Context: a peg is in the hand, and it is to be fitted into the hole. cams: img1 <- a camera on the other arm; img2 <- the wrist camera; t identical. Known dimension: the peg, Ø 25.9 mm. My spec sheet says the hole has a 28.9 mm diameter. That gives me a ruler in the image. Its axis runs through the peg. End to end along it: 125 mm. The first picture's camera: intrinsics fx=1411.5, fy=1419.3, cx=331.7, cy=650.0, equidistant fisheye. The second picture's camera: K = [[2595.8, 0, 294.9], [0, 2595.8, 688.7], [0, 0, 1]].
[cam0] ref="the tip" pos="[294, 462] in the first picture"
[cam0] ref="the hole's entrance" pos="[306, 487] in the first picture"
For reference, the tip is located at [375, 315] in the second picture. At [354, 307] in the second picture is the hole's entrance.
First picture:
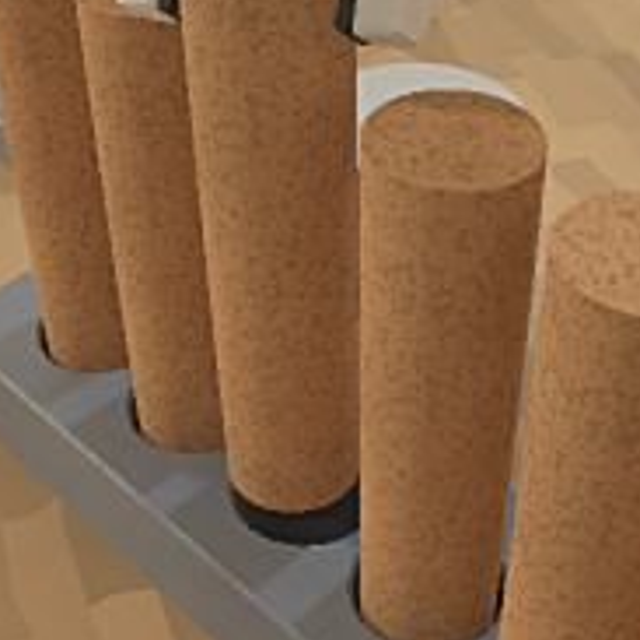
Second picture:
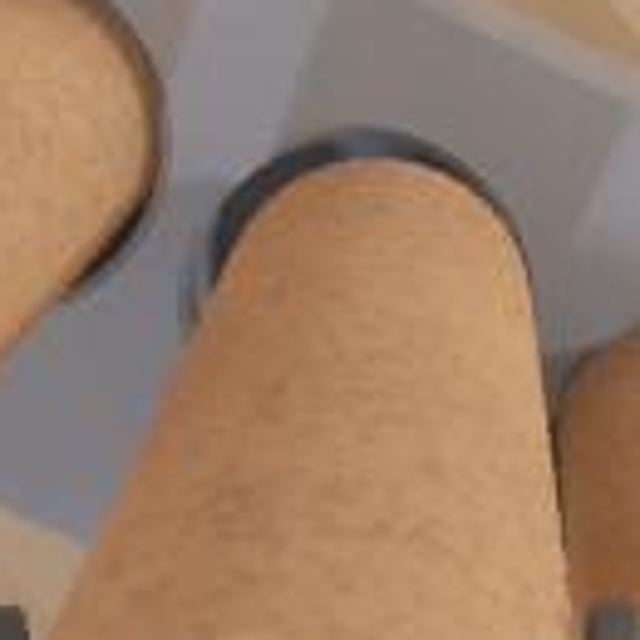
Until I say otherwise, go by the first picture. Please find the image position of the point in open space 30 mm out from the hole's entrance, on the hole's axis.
[302, 377]
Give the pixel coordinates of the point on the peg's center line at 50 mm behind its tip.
[282, 259]
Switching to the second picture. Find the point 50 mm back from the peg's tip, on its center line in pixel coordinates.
[350, 466]
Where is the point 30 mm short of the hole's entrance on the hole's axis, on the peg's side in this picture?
[335, 383]
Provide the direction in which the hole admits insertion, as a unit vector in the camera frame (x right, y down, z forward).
[0.07, -0.33, 0.94]
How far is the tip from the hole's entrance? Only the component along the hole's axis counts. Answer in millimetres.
7.3 mm
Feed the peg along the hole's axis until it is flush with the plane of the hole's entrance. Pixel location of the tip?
[378, 299]
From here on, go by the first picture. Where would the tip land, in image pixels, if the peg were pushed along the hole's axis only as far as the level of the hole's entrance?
[295, 487]
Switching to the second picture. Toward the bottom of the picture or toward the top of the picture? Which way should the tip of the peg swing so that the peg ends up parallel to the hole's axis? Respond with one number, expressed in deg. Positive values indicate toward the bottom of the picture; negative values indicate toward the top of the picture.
0
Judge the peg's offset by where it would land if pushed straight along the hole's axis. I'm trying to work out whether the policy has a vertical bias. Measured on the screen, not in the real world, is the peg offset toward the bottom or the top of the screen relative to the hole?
Top
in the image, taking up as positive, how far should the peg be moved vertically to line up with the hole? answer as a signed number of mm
-0.8 mm
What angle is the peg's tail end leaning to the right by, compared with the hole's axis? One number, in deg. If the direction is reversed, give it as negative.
1
